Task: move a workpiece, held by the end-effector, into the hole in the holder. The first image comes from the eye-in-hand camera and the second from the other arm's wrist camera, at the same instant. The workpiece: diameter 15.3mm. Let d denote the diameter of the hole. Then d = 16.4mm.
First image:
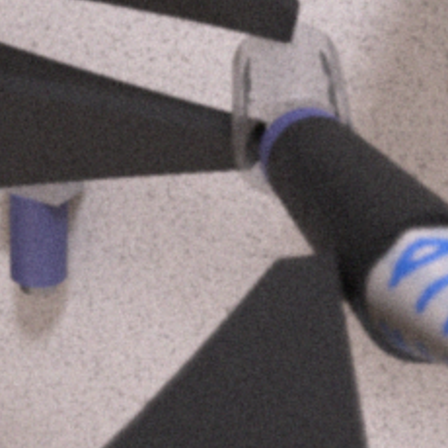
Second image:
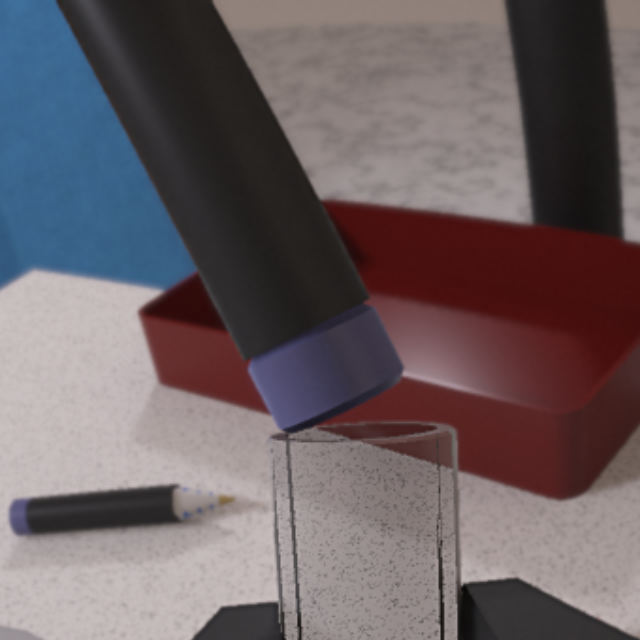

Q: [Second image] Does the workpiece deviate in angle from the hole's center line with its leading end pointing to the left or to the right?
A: Right
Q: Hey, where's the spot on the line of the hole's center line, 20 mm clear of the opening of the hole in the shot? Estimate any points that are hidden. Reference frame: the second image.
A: (349, 245)
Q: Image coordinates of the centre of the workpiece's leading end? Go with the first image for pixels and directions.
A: (305, 153)
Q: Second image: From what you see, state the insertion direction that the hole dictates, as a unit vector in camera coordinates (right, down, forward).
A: [0.07, 0.97, 0.22]
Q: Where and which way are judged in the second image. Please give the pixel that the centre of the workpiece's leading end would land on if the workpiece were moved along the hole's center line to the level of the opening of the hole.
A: (346, 430)
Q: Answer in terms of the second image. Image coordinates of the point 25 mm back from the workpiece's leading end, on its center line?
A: (241, 201)
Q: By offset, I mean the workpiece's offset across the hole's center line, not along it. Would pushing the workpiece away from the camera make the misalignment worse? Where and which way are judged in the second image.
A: Yes
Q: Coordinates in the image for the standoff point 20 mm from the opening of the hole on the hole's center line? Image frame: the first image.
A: (303, 224)
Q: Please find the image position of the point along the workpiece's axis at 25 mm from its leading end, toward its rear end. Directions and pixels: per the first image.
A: (337, 187)
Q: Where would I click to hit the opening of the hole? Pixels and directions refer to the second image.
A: (361, 431)
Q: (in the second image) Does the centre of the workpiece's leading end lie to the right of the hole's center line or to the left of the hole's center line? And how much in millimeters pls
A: 2 mm left
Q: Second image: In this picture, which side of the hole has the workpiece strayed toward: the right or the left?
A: It has strayed toward the left.
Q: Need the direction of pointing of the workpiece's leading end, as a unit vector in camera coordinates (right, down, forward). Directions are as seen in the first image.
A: [-0.17, -0.24, 0.96]
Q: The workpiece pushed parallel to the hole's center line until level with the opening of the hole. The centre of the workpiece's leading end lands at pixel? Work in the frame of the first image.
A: (304, 144)
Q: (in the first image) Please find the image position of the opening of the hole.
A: (295, 150)
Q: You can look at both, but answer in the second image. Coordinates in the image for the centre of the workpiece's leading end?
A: (345, 406)
